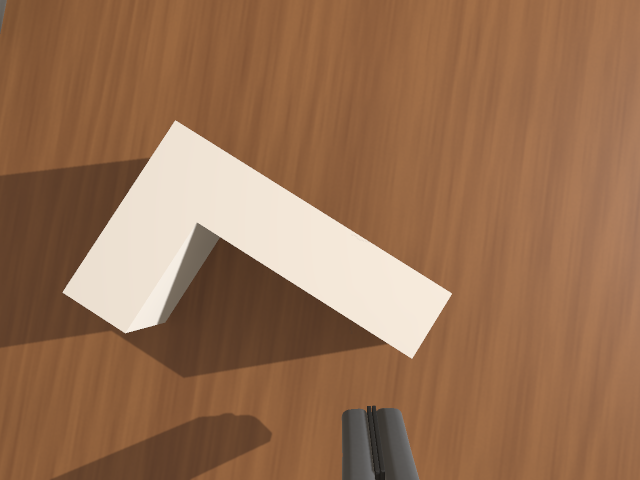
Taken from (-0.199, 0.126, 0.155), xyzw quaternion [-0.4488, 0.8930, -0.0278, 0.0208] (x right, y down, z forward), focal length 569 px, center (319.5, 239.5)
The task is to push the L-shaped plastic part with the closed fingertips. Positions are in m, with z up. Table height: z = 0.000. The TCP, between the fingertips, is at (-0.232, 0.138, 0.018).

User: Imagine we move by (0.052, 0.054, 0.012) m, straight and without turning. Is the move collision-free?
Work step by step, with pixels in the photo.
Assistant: Path of the gripper's tip: (371, 420) to (35, 388)
Height above the table: 0.018 m to 0.030 m
Nothing is in the way.
Answer: Yes
